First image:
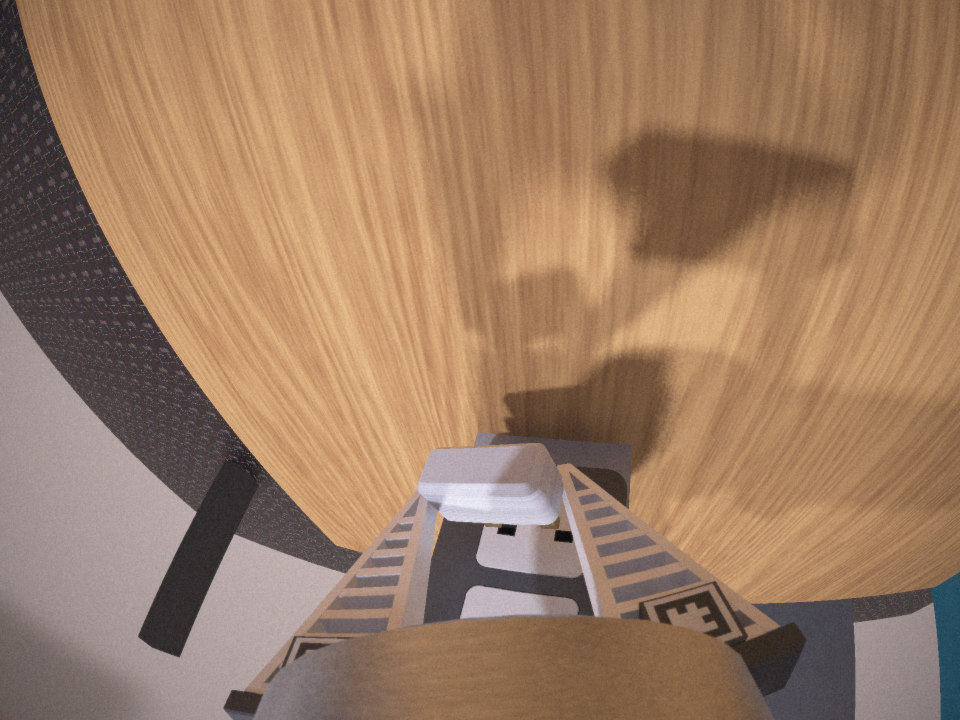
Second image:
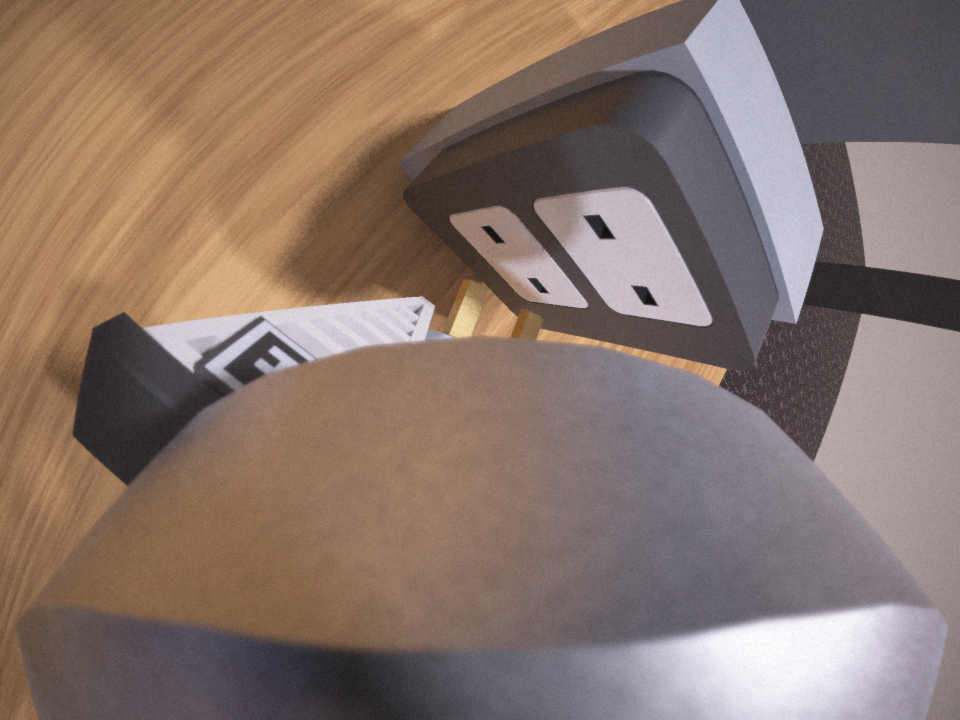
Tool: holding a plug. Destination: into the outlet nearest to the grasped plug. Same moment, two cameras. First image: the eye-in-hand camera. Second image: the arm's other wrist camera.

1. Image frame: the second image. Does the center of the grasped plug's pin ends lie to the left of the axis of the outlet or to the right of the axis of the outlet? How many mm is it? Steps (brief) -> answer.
Leading end at (506, 298), outlet at (516, 261)
Gap along the axis ≈ 11.1 mm
Pushed straight in, it lands at (527, 269)
Its miss has a component of 13.6 px to the right
Scale that way ≈ 3.45 px/mm
Offset = 13.6 / 3.45 = 3.9 mm
Answer: 3.9 mm right

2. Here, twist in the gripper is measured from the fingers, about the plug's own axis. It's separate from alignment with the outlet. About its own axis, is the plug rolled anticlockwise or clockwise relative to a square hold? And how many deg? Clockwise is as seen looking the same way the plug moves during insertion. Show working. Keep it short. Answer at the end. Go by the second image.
Across its leading end, its midline runs from (468, 278) to (540, 317)
Square in the fingers, that would run from (461, 278) to (548, 318)
So it's rolled about 20° clockwise
Answer: 20 degrees clockwise

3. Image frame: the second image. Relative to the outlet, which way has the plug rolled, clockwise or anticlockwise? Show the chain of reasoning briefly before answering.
Across its leading end, its midline runs from (468, 278) to (540, 317)
Matched to the outlet, that would run from (467, 277) to (540, 317)
So it's rolled about 2° clockwise
Answer: Clockwise

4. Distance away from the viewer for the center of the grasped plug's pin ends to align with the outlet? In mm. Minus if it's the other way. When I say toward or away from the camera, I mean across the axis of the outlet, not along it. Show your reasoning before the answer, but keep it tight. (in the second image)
The second image: leading end at (506, 298), outlet at (516, 261)
The first image: leading end at (522, 523), outlet at (535, 533)
Let g be the gap along the axis, d the offset away from the second image's camera, and s the offset to the right in the second image
s ≈ 4.0 mm
In the second image it looks 10.3 mm out along the axis: 0.92 g + 0.4 d - 0.01 s = 10.3
In the first image it looks 4.0 mm out along the axis: 0.39 g + 0.9 d - 0.2 s = 4.0
Solving: g = 11.0 mm, d = 0.6 mm
Answer: -0.6

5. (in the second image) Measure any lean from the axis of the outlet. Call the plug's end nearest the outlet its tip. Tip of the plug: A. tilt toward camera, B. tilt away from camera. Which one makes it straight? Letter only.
B

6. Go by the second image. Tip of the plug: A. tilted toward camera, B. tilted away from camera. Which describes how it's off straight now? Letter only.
A

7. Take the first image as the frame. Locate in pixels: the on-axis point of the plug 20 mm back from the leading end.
(501, 497)

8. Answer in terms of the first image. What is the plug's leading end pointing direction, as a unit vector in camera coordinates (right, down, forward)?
[0.42, 0.69, 0.59]

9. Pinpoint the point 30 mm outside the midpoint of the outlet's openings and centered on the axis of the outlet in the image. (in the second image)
(456, 343)

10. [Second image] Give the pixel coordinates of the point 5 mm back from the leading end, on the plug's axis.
(500, 314)

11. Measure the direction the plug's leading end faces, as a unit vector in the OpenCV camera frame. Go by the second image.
[0.37, -0.93, 0.02]

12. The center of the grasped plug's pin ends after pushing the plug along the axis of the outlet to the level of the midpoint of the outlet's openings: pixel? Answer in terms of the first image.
(524, 535)

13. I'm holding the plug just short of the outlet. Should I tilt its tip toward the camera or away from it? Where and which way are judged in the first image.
Away from the camera.
